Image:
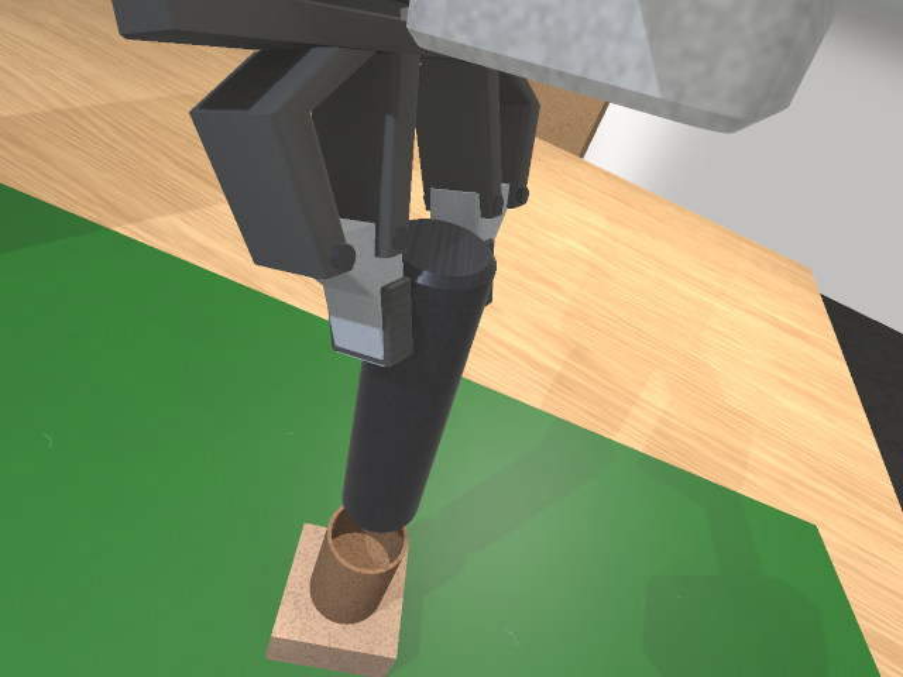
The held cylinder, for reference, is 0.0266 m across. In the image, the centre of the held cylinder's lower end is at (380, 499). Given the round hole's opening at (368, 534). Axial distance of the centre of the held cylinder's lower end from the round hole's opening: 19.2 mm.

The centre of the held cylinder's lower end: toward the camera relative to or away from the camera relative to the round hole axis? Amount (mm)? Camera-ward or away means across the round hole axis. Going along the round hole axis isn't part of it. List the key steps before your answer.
Leading end at (380, 499), round hole at (368, 534)
Gap along the axis ≈ 19.2 mm
Pushed straight in, it lands at (368, 530)
Its miss has a component of 3.2 px away from the camera
Scale that way ≈ 2.46 px/mm
Offset = 3.2 / 2.46 = 1.3 mm
Answer: 1.3 mm away

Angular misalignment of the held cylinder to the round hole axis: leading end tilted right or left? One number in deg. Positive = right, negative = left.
5

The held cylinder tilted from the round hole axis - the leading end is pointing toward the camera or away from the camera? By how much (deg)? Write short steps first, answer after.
If it were straight, the held cylinder would be seen about 37° from end-on
It's seen about 32° from end-on
Its top leans 37 - 32 = 5° toward the camera, so its leading end points away from the camera
Answer: 5° away
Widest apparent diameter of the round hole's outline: 74 px
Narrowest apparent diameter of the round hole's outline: 66 px
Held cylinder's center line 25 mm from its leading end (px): (390, 456)
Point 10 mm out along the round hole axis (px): (375, 518)
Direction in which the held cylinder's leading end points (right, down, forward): [-0.21, 0.74, 0.64]
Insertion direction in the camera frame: [-0.32, 0.76, 0.57]
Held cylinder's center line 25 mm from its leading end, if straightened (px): (399, 453)
